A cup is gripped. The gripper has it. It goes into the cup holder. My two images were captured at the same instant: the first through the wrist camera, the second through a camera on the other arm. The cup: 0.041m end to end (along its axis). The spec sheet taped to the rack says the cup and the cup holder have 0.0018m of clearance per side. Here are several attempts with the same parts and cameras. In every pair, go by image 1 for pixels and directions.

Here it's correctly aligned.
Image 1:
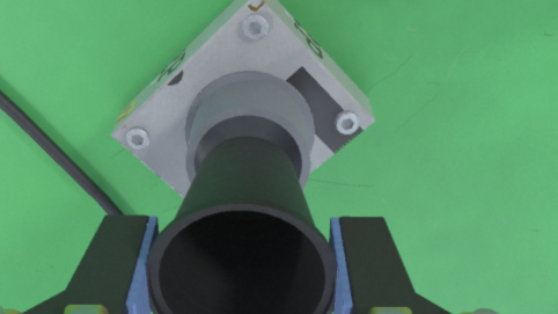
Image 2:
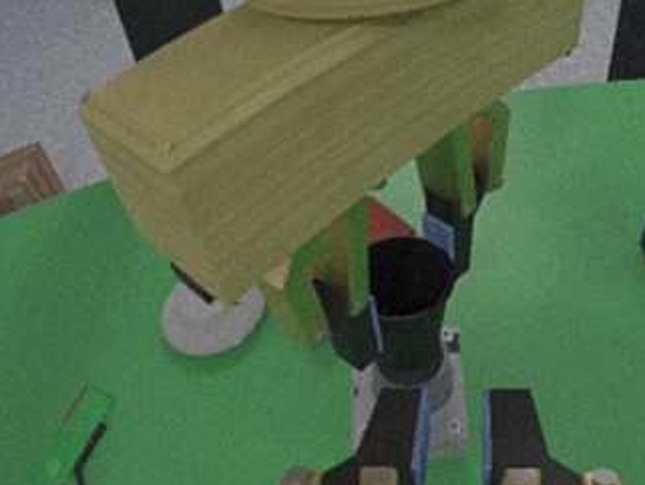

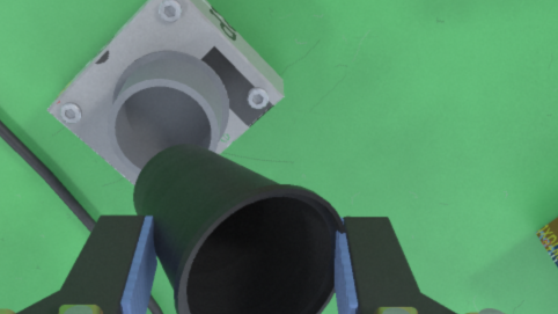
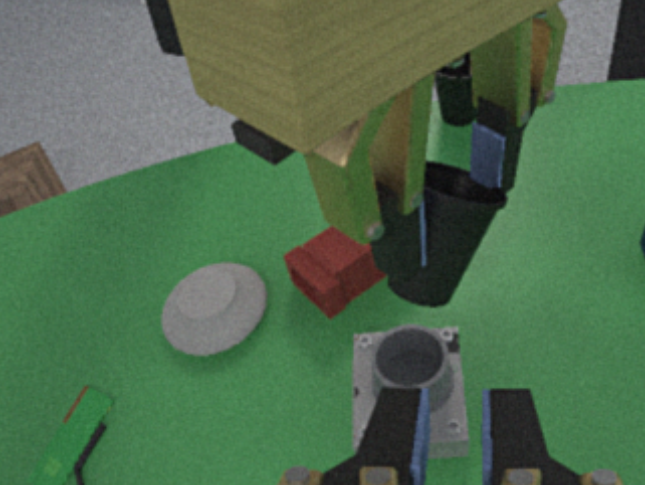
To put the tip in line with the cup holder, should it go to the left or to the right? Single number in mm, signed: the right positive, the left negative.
-8.1

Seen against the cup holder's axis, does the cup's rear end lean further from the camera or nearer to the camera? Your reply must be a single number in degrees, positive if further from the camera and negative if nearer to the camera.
-11

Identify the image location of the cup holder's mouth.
[163, 132]

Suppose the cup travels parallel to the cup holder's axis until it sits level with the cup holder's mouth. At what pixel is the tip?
[193, 133]
